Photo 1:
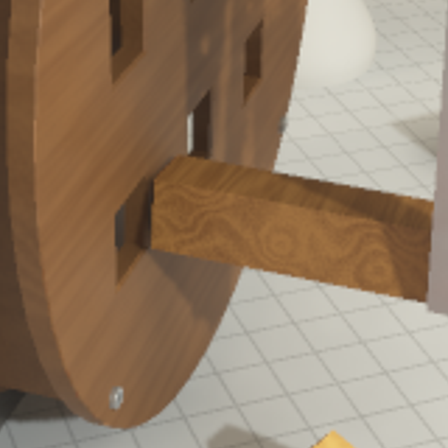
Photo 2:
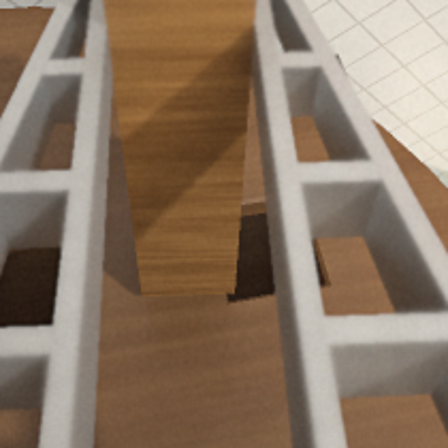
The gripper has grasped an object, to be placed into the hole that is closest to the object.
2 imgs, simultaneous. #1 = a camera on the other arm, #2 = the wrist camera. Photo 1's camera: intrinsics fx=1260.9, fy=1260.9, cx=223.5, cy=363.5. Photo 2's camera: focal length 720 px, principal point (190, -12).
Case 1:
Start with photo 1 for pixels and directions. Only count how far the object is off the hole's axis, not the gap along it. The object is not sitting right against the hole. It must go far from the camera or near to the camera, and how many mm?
Near to the camera, by 15.1 mm.
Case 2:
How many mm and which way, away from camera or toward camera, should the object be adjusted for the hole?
15.1 mm toward the camera.
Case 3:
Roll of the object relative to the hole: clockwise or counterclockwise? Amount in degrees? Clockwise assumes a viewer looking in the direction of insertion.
Clockwise, 8°
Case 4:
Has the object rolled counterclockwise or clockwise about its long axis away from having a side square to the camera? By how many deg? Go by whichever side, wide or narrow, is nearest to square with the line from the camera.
Counterclockwise, 24°
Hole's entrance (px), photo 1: (132, 232)
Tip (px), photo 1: (163, 200)
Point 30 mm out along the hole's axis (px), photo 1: (244, 254)
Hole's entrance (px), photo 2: (265, 244)
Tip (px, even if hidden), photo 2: (187, 252)
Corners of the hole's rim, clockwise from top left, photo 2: (209, 208), (299, 194), (326, 283), (228, 299)
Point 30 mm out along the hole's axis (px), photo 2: (275, 171)
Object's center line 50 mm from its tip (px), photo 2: (183, 116)
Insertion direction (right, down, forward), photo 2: [0.01, 0.72, 0.69]
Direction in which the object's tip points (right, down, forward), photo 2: [0.01, 0.72, 0.69]
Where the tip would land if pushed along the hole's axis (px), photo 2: (187, 256)
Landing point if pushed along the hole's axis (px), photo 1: (156, 199)
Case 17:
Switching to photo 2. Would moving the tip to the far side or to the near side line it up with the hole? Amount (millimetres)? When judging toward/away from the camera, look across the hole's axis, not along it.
Far side, 4.3 mm
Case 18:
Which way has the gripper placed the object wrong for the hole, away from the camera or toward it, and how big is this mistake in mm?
Toward the camera, 4.3 mm.
